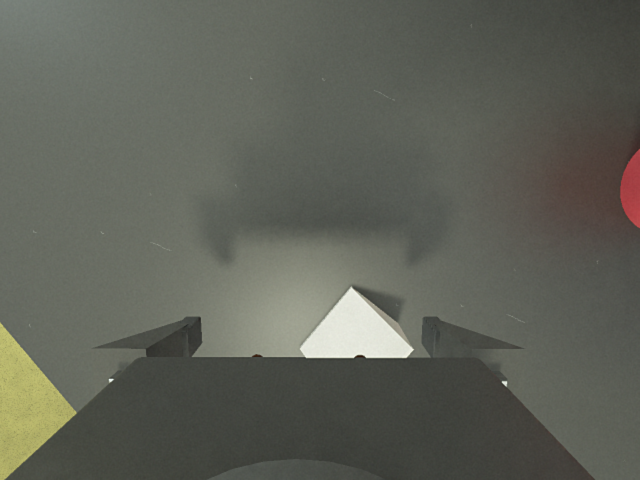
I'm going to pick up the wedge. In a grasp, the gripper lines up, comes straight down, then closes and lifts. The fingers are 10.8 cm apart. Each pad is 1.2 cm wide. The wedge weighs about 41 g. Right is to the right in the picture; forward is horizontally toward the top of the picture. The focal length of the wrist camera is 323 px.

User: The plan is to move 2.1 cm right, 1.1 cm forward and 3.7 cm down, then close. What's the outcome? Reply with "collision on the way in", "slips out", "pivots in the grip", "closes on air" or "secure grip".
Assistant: closes on air
